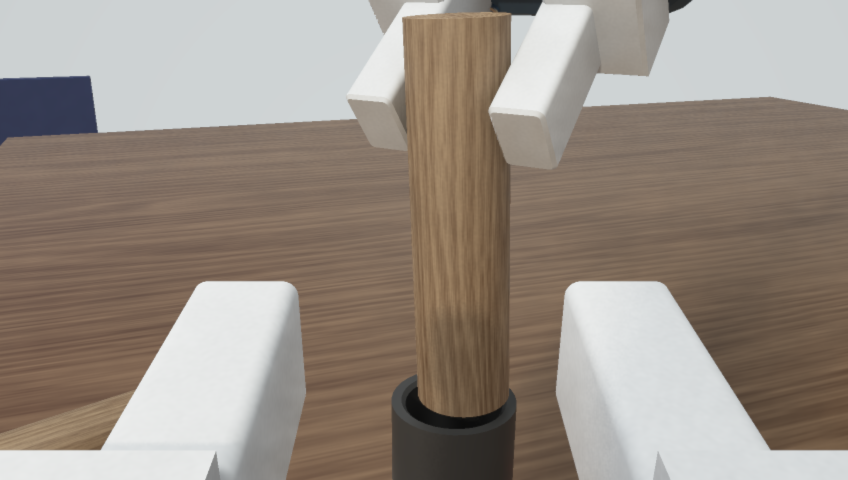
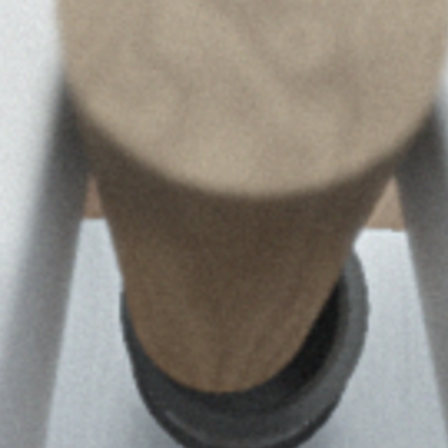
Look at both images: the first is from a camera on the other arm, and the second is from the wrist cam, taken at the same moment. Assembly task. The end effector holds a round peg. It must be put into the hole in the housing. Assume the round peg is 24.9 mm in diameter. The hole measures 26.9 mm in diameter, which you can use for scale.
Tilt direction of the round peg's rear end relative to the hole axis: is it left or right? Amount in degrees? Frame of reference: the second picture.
Right, 1.5°

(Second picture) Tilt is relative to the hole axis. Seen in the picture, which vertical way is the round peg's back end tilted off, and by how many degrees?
Up, 2.1°

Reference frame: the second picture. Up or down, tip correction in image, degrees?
Up 2.1°

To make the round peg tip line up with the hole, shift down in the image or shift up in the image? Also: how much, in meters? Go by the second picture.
Down, 0.0006 m

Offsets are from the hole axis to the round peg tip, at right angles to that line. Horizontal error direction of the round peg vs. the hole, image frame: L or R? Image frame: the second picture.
L

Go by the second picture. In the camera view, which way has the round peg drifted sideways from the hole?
To the left

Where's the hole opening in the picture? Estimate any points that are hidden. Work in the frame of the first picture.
[453, 399]

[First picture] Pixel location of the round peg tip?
[463, 391]

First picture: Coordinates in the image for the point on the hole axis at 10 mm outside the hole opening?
[454, 367]

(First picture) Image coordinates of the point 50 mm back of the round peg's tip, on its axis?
[460, 217]

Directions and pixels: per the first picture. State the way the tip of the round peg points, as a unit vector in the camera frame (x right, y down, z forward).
[0.04, 0.94, 0.33]

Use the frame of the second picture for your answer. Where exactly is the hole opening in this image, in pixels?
[244, 301]

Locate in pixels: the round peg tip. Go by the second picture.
[221, 293]

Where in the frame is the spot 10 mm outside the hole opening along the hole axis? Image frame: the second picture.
[245, 290]

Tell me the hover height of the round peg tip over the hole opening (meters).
0.0038 m

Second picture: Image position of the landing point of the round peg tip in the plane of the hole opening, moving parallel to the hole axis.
[221, 297]

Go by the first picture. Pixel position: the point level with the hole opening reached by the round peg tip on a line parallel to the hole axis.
[463, 403]
